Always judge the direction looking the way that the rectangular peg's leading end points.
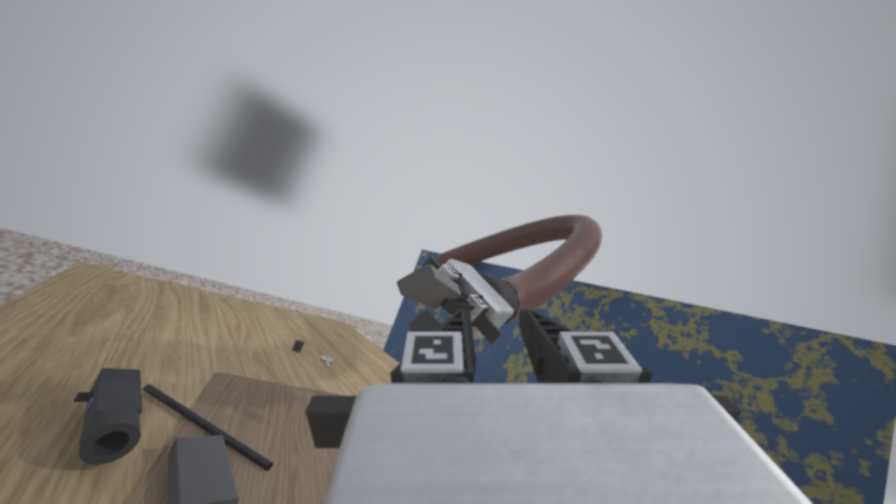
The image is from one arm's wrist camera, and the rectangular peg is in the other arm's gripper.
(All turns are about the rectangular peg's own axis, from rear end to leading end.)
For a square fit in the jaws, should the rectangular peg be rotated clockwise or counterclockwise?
clockwise
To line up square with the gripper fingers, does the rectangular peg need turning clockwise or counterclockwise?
clockwise
